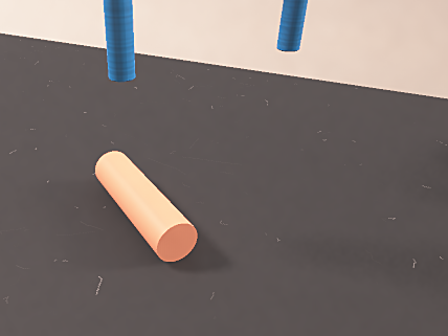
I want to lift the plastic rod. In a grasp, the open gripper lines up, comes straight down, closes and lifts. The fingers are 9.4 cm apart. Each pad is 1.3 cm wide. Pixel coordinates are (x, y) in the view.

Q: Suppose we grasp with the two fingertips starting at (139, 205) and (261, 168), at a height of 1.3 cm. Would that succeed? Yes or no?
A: No
